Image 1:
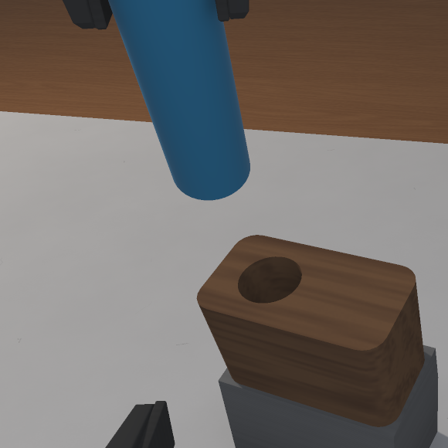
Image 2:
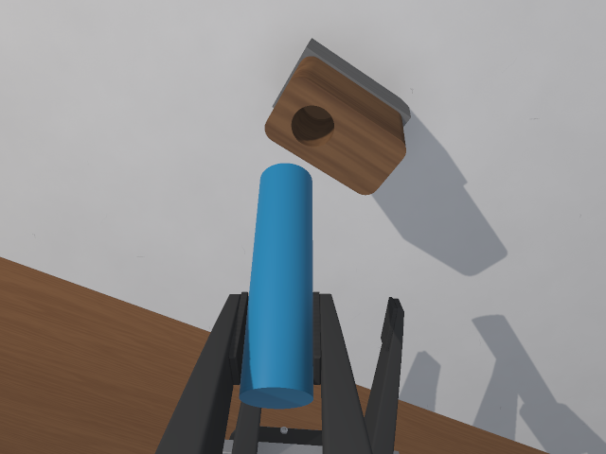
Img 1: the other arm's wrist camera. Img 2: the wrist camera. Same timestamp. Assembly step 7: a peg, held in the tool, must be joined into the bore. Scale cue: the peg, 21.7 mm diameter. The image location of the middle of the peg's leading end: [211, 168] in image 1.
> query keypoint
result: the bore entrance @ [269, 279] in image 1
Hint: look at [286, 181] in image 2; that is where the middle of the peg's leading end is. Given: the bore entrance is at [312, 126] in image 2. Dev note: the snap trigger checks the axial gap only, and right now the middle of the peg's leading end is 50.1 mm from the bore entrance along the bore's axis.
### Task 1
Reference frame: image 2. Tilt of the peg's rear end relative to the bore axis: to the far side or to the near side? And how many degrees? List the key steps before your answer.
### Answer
Tip at [286, 181]
50 mm back along its center line: [281, 287]
If it were straight, that would be at [259, 256]
The difference has a component of 28.3 px to the far side
At about 2.23 px/mm, that's 28.3 / 2.23 = 12.7 mm
Its rear end leans asin(12.7 / 50) = 15° that way, so its tip points to the near side
Answer: Far side, 15 deg
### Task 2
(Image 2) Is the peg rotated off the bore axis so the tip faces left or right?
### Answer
Left
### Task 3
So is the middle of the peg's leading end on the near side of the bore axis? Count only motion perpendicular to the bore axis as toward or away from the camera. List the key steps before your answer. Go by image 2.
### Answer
Image 2: tip at [286, 181], bore at [312, 126]
Image 1: tip at [211, 168], bore at [269, 279]
Let g be the gap along the axis, d the offset away from image 2's camera, and s the offset to the right in image 2
s ≈ -3.3 mm
In image 2 it looks 24.6 mm out along the axis: 0.38 g + 0.92 d + 0.02 s = 24.6
In image 1 it looks 34.4 mm out along the axis: 0.74 g - 0.59 d - 0.33 s = 34.4
Solving: g = 49.9 mm, d = 6.2 mm
Answer: No
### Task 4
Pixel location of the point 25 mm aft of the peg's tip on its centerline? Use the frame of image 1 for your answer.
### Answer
[194, 105]
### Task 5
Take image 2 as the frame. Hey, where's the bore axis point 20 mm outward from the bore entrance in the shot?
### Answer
[307, 142]
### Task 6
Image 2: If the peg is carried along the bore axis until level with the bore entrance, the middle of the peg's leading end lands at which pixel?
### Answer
[303, 135]
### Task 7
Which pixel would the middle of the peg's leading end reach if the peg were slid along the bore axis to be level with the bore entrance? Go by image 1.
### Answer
[255, 291]
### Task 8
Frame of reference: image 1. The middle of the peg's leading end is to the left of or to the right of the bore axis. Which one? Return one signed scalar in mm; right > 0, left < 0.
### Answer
-5.8
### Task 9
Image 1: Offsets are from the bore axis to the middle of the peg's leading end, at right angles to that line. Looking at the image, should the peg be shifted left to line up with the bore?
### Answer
No
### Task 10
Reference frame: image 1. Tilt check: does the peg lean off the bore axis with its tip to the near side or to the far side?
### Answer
Far side
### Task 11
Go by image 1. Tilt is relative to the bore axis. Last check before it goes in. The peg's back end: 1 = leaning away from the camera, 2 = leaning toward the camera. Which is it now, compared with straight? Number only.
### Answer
2
